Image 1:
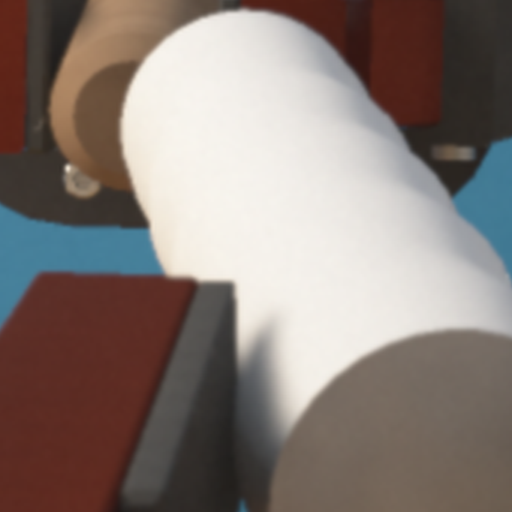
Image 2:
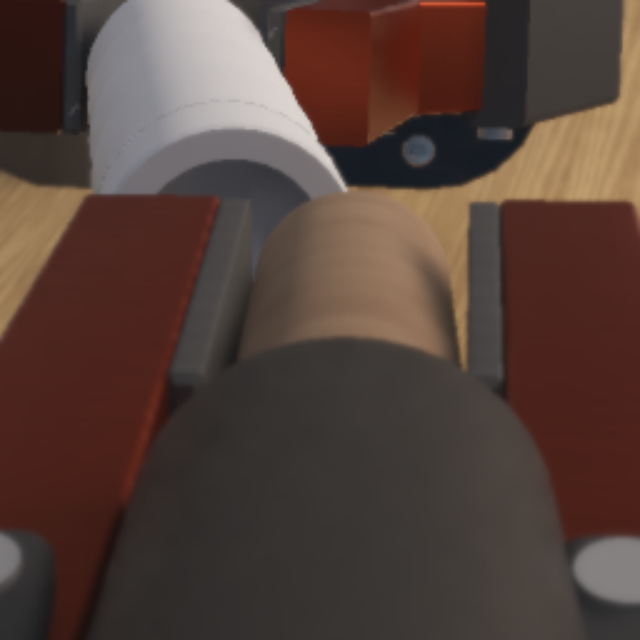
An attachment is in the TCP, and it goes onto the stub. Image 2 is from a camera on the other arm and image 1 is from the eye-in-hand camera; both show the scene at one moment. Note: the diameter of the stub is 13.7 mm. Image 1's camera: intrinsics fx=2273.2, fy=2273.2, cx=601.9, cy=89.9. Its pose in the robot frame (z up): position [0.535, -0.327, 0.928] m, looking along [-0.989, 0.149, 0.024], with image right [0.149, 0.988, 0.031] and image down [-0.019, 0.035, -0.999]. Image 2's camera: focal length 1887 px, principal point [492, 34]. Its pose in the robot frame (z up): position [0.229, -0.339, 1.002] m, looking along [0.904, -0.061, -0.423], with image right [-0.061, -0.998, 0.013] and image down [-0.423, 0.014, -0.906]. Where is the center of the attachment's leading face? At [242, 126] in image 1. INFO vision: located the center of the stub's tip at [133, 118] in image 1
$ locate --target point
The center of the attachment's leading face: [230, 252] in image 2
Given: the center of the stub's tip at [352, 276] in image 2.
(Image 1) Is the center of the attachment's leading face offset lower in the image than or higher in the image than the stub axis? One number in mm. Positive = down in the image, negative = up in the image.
-0.1
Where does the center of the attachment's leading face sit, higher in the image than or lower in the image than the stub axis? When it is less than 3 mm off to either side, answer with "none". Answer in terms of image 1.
none
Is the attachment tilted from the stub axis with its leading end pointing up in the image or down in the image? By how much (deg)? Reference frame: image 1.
0°
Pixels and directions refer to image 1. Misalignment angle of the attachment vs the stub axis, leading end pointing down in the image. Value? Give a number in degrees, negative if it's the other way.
0
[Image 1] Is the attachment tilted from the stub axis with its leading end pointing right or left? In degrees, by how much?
left, 9°
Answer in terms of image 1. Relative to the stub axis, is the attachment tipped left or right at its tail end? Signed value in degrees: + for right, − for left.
+9
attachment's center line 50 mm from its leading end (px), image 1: [358, 336]
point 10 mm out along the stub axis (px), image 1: [125, 150]
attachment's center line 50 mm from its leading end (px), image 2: [188, 109]
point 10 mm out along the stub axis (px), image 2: [354, 237]
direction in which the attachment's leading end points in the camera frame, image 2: [0.22, 0.17, -0.96]
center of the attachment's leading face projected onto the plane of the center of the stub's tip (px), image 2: [226, 269]
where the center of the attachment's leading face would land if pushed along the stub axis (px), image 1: [243, 113]
